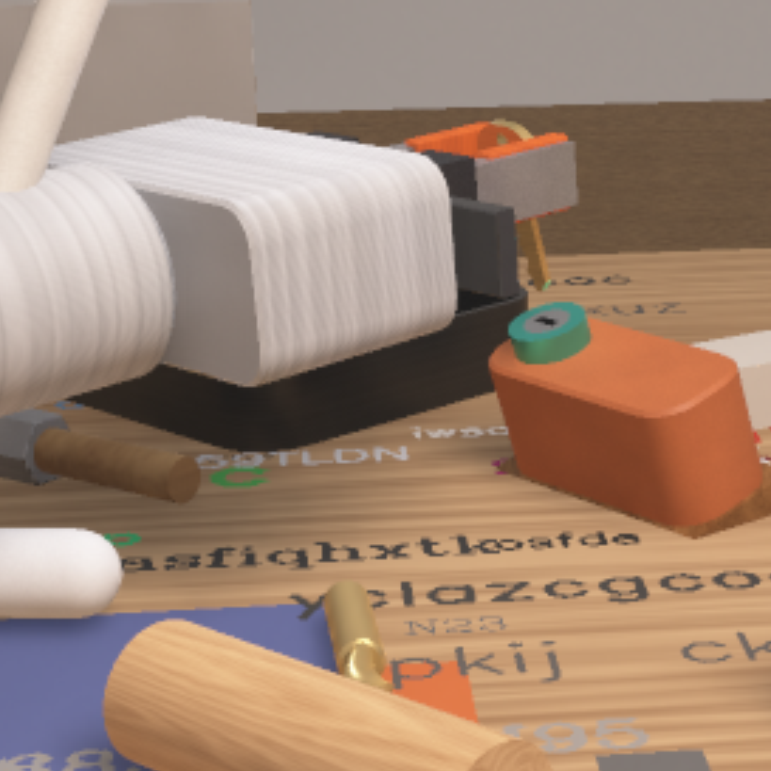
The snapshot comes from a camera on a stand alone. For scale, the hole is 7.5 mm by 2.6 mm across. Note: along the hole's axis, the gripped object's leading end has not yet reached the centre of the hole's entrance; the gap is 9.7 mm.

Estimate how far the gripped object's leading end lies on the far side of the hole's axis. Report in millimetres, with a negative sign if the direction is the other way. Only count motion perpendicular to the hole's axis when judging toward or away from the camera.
-1

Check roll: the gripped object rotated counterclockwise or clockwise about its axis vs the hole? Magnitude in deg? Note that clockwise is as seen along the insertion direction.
Unclear from this view: somewhere between 41.0 degrees clockwise and 11.0 degrees counterclockwise. A closer look or another angle would help.

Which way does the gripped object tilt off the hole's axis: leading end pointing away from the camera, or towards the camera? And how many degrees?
1.5 degrees towards

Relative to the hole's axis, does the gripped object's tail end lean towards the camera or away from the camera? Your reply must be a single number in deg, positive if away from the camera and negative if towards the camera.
1.5

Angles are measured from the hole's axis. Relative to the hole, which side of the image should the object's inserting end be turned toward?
Right

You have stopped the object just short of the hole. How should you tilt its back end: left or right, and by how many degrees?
Left, 2.2°

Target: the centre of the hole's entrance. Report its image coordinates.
(546, 321)

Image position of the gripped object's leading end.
(541, 289)

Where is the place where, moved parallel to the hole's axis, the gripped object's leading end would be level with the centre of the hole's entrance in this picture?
(550, 321)

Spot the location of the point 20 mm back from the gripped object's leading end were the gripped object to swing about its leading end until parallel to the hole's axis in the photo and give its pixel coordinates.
(522, 222)

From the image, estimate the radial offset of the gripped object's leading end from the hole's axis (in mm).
1
